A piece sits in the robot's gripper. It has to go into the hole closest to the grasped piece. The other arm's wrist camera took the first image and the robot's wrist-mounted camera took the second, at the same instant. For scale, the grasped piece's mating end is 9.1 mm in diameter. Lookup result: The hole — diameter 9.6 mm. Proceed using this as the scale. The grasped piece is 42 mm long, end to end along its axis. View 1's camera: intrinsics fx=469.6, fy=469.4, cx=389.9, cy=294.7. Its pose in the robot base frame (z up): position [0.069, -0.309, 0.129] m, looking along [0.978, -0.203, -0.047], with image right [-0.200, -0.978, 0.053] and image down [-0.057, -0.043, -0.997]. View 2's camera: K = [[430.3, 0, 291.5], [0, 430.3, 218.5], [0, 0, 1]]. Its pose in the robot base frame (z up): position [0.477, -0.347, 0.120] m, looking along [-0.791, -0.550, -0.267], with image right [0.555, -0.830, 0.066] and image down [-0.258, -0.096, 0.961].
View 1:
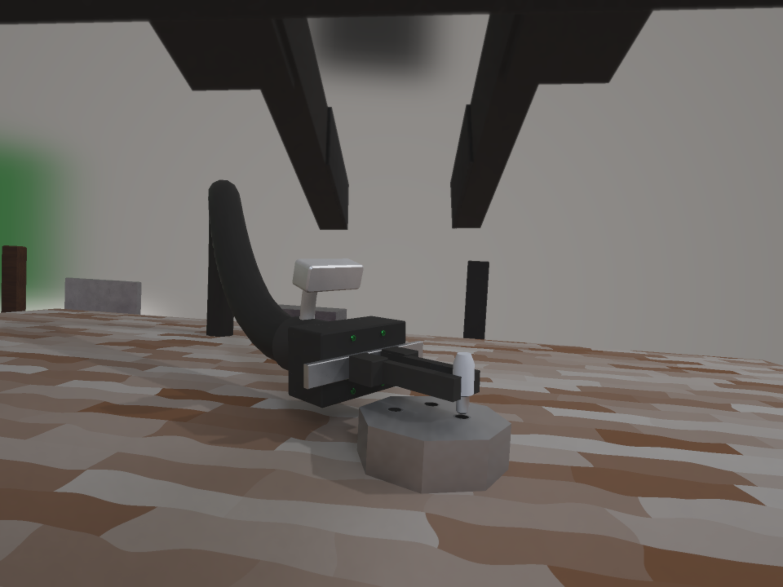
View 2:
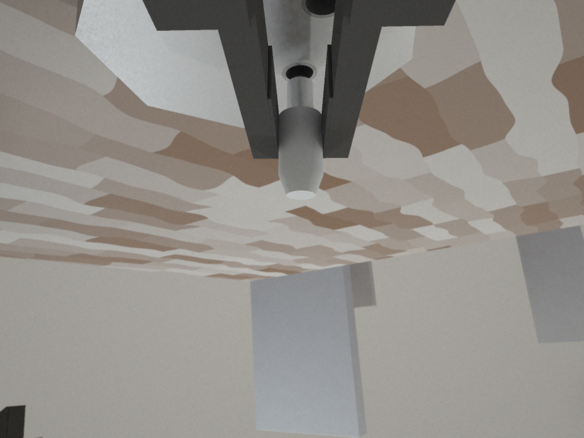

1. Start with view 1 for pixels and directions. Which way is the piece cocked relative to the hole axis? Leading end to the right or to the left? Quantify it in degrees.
2° right

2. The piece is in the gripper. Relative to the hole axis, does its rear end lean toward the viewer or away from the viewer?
Toward
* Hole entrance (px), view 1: (462, 416)
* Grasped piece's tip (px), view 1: (462, 412)
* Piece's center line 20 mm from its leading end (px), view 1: (463, 384)
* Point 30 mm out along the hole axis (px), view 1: (464, 374)
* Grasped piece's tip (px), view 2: (300, 80)
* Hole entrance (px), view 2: (299, 73)
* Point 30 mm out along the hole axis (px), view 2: (305, 152)
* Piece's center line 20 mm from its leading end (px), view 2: (300, 133)
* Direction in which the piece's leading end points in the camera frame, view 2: [0.00, -0.97, 0.26]
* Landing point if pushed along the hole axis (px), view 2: (299, 73)
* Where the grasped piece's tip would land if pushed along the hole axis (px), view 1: (462, 416)
